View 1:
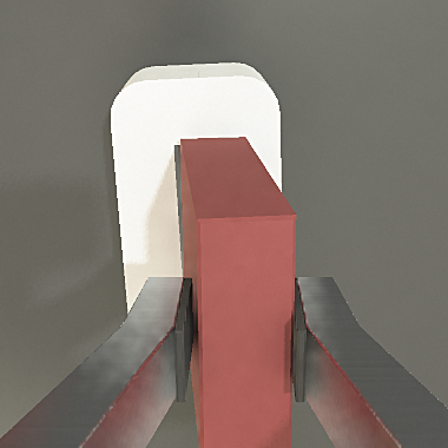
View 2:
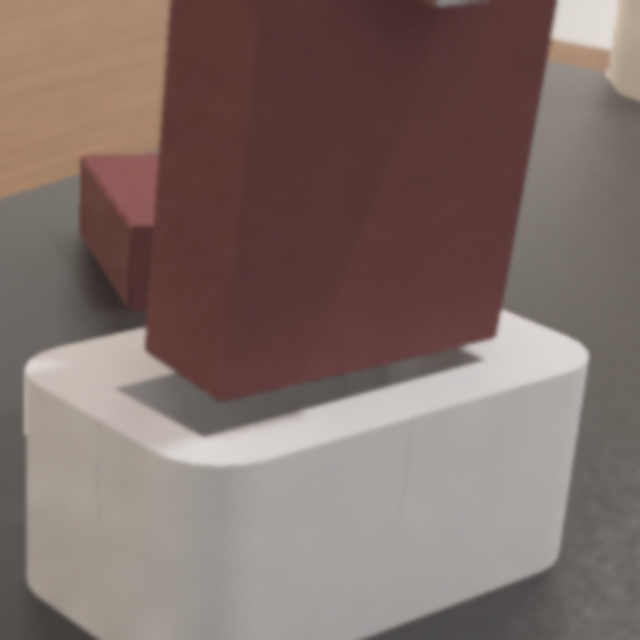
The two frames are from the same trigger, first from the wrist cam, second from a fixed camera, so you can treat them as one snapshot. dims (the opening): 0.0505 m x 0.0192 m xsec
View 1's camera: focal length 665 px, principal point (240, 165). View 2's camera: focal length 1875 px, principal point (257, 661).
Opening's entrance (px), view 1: (214, 232)
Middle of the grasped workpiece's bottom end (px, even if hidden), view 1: (213, 225)
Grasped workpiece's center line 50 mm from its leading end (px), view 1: (237, 310)
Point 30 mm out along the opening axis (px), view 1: (217, 278)
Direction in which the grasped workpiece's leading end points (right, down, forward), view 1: [-0.13, -0.25, 0.96]
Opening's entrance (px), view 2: (305, 373)
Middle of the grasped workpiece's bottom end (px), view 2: (325, 347)
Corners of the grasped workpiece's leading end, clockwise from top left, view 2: (150, 355), (416, 299), (489, 340), (220, 403)
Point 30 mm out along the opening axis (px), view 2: (322, 153)
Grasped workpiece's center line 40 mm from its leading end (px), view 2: (364, 50)
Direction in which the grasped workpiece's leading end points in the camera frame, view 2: [-0.10, 0.83, 0.54]
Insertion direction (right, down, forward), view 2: [-0.06, 0.86, 0.50]
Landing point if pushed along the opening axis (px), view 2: (323, 369)
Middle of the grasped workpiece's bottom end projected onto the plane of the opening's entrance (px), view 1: (213, 221)

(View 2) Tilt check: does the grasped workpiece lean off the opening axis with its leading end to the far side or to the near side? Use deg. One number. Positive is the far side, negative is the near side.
2.6

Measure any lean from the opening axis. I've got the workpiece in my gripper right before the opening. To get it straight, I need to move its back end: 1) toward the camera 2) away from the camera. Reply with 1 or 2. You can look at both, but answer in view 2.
2

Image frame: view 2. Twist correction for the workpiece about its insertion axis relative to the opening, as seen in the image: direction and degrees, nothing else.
counterclockwise 2.2°

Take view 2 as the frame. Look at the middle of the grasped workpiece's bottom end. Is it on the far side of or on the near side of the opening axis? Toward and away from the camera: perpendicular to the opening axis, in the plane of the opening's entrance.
Far side

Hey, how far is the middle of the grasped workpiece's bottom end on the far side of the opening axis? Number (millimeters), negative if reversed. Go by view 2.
2

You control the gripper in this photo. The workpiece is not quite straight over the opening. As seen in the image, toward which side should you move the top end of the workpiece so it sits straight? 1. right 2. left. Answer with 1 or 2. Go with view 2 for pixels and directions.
2

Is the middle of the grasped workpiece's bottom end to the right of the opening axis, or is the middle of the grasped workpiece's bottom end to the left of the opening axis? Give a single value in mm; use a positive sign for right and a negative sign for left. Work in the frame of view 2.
2

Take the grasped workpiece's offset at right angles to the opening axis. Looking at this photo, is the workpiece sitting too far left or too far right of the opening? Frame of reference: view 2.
It's sitting too far right.

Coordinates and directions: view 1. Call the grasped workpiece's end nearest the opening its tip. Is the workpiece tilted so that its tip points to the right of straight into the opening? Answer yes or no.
no

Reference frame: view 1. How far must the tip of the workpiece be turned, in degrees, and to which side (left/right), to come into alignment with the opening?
3.7 degrees, right
